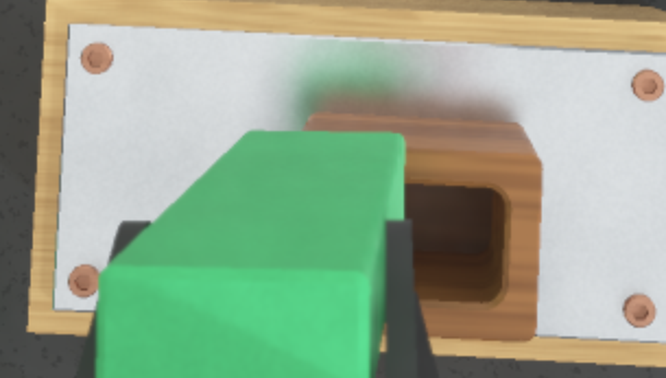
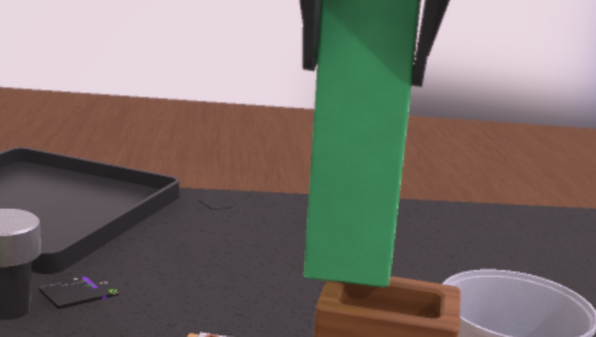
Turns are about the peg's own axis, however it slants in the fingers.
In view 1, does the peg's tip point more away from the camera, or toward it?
away
